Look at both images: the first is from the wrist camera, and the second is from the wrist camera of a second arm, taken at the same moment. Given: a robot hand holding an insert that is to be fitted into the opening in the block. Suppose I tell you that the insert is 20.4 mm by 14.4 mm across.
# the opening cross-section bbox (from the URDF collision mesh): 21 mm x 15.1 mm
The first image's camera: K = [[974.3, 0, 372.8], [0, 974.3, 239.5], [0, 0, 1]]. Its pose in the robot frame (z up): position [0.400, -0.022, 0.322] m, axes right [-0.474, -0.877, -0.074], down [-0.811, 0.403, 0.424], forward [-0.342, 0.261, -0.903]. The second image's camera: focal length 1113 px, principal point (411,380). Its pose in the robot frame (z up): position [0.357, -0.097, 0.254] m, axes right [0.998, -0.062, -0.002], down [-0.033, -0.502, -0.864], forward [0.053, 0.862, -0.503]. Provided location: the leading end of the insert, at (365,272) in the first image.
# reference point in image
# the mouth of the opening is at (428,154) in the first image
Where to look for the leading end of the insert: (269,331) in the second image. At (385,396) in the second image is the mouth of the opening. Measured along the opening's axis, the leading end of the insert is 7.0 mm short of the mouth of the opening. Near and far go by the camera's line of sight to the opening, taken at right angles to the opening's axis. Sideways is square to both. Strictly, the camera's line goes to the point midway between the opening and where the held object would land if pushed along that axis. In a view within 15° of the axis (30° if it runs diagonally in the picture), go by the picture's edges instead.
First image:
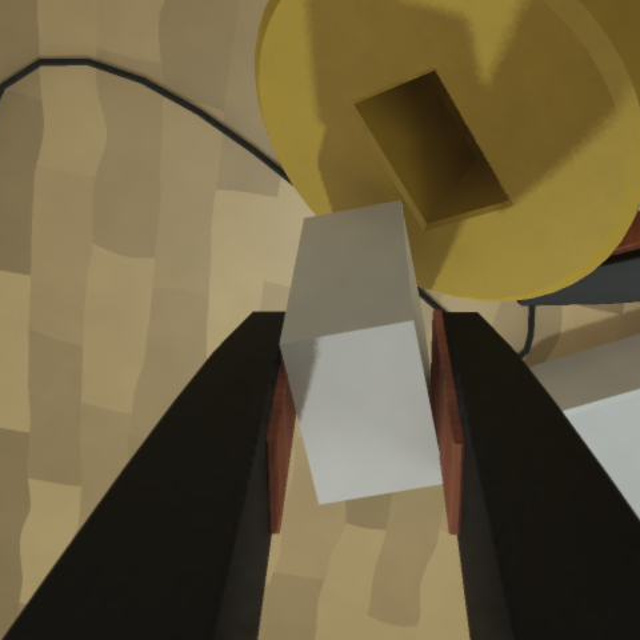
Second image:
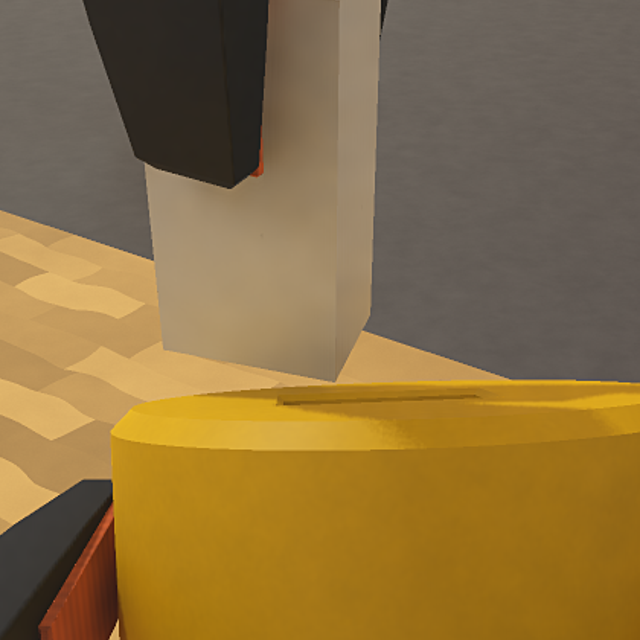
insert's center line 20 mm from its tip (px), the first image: (365,329)
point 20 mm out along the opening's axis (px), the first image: (360,233)
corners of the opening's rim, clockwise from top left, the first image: (351,106), (432,72), (507,202), (424,226)
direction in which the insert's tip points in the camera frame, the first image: [-0.01, -0.34, 0.94]
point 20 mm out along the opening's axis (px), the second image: (379,202)
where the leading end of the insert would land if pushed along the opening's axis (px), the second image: (272,391)
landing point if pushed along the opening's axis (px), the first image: (386,246)
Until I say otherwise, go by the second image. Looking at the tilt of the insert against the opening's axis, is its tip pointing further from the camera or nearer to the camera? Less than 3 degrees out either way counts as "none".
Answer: further
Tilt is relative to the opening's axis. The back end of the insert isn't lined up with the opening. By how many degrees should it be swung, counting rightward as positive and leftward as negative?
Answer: -2°
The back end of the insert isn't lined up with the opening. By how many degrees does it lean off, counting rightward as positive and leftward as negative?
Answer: +2°
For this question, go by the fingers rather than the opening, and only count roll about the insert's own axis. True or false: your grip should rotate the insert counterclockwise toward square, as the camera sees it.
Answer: False
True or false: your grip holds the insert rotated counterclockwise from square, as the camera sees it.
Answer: True
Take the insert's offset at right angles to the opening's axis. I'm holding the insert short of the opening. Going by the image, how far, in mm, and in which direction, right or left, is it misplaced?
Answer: 12 mm, left
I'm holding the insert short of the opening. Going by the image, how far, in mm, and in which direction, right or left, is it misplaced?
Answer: 12 mm, left
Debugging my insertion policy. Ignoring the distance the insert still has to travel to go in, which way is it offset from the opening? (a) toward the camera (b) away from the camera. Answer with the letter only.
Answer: b
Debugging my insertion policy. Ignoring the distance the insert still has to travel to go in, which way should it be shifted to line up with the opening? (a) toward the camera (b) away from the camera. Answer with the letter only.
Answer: a
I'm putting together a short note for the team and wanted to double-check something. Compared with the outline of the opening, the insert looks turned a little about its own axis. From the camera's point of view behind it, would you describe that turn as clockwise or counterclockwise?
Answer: Clockwise
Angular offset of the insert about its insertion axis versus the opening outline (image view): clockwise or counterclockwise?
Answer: clockwise
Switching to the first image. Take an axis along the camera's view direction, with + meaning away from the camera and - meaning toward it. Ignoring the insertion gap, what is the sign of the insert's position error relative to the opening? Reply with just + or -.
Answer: +
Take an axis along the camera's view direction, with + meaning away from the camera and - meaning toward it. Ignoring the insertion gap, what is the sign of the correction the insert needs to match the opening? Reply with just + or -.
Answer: -
